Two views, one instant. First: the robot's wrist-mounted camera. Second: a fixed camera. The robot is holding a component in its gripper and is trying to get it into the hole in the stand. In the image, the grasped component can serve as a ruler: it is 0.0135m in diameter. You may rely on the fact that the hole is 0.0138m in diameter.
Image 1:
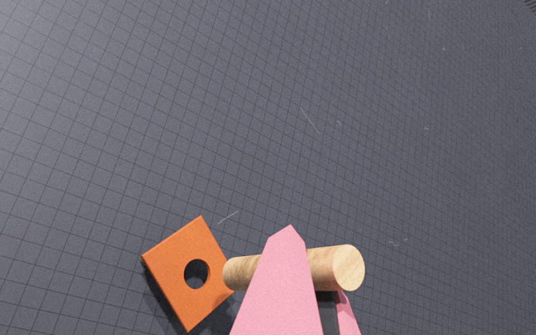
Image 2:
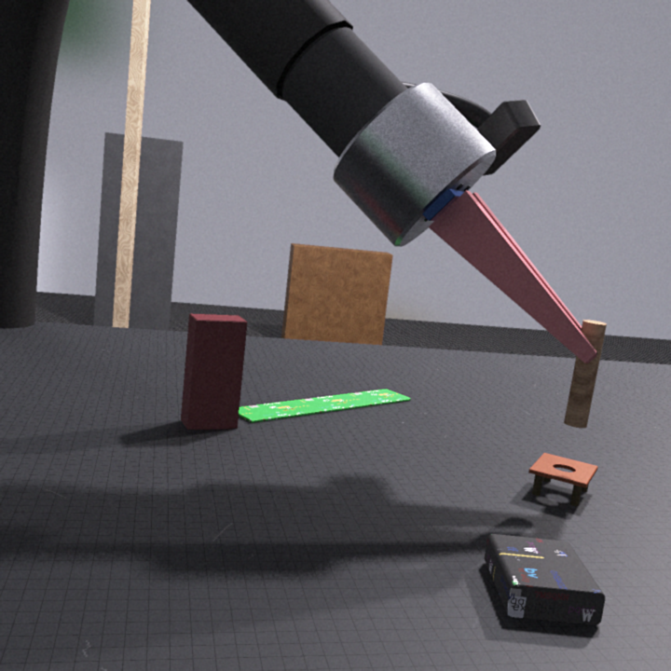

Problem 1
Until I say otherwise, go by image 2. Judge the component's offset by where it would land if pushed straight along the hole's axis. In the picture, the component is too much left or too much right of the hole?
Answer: Too much right
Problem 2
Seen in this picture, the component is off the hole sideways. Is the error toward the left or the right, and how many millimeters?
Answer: Toward the right, 2.0 mm
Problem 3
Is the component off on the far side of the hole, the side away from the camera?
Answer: No
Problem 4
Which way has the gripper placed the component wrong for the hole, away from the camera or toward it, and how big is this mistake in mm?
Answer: Toward the camera, 2.3 mm.
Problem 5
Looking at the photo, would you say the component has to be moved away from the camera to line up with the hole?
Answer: Yes
